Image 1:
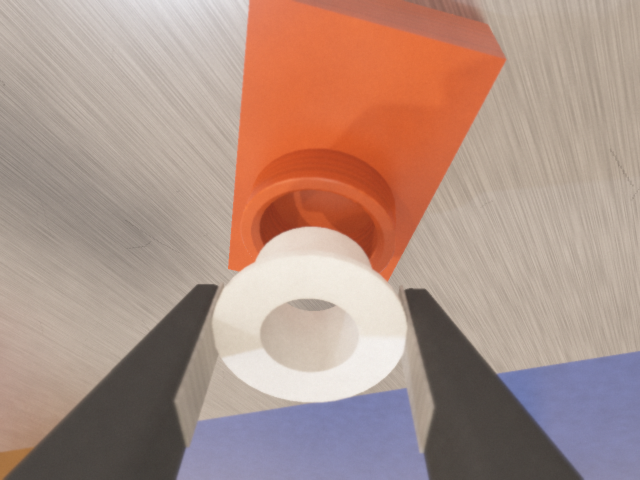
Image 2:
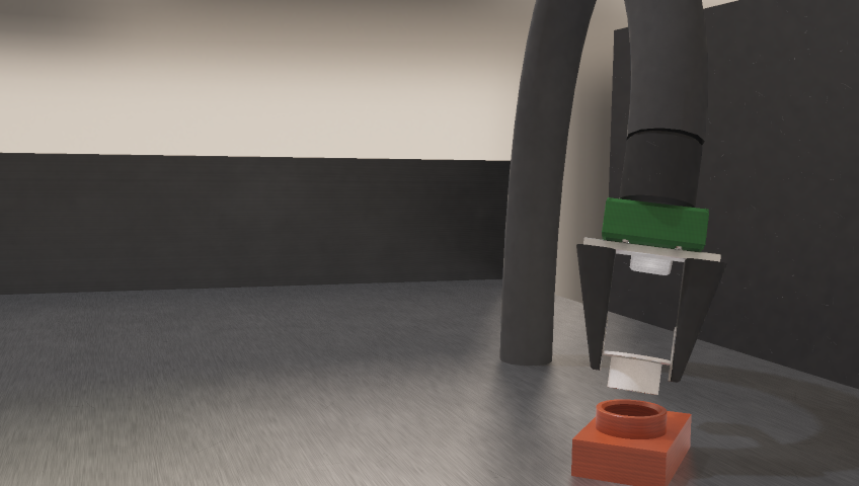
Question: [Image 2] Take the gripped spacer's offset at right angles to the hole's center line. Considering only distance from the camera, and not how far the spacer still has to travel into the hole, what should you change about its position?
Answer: Move it farther from the camera
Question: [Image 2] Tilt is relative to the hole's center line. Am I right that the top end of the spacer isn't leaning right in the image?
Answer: No
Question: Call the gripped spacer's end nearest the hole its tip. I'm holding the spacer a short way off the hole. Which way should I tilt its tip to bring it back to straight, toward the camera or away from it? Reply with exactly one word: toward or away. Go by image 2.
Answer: away
